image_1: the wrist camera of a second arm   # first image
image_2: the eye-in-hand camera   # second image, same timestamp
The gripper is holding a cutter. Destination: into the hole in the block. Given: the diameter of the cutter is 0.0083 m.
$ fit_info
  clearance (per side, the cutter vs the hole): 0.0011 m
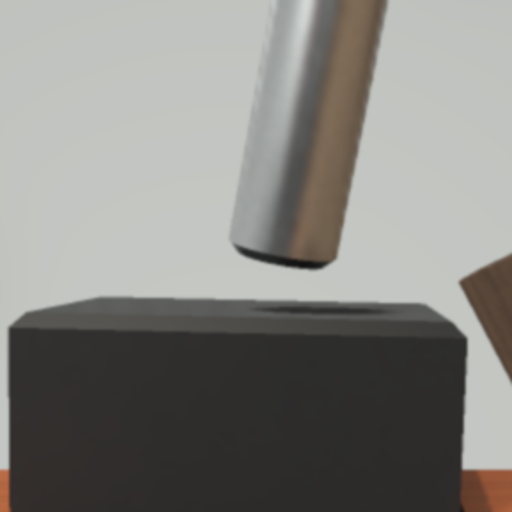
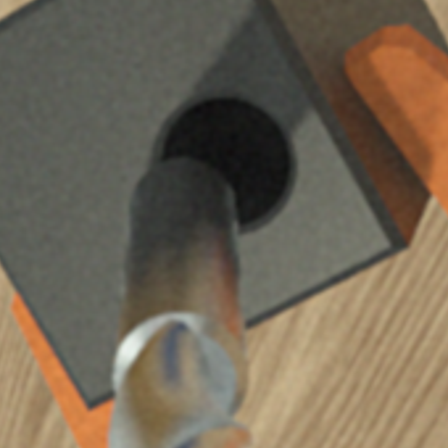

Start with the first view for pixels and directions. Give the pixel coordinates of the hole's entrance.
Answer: [326, 310]
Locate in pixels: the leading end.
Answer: [280, 259]
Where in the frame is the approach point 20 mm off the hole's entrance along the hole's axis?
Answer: [334, 38]
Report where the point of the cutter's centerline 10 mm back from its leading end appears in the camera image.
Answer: [306, 124]
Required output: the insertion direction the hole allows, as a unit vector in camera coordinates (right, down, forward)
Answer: [-0.02, 0.99, 0.16]
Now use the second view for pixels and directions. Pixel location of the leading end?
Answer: [182, 207]
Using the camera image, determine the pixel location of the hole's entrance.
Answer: [224, 164]
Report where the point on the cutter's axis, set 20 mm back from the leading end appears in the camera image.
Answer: [181, 286]
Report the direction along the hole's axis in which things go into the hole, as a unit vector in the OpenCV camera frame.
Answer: [0.24, -0.36, 0.90]
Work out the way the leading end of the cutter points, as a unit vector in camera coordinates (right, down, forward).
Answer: [0.03, -0.39, 0.92]
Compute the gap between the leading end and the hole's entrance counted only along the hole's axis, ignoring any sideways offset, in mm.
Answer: 4 mm
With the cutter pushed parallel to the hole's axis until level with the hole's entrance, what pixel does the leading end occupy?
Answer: [192, 195]
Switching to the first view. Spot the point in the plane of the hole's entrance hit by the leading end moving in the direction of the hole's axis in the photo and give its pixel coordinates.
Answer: [279, 310]
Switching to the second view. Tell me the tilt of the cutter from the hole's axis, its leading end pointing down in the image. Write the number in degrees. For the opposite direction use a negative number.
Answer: -1
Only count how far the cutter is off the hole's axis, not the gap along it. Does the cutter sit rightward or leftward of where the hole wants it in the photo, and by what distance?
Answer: Leftward, 3 mm
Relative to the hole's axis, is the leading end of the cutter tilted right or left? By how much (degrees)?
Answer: Left, 12°
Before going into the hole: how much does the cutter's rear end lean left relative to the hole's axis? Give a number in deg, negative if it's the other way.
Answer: -12
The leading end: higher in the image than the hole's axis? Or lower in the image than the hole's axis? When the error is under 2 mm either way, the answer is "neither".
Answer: Lower
